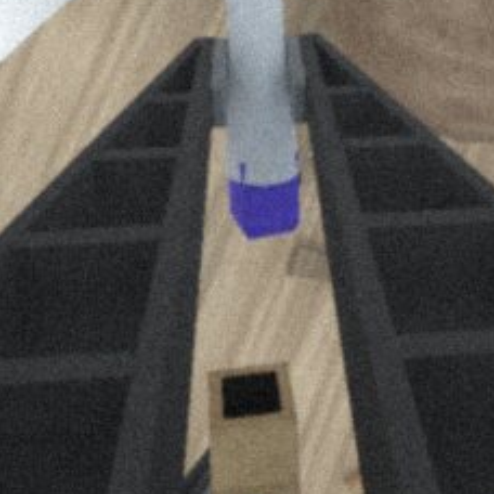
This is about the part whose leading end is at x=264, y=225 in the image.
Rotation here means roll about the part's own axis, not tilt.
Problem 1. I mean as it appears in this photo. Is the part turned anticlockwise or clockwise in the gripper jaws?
Anticlockwise
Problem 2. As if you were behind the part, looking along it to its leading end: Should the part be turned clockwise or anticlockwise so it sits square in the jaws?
Clockwise
